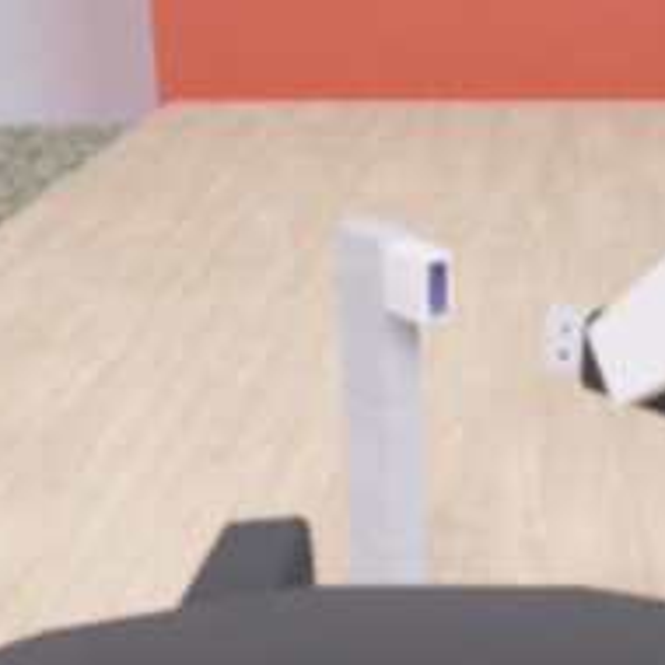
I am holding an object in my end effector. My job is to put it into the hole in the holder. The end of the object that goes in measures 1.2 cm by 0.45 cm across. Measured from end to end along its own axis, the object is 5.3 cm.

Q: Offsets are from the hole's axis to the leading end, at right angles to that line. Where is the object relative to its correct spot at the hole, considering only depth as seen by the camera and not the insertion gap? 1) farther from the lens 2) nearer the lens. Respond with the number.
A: 2
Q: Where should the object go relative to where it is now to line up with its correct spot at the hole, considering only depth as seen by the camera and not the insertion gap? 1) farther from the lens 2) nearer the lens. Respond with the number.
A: 1
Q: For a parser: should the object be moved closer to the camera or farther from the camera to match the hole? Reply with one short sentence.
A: It should be moved farther from the camera.
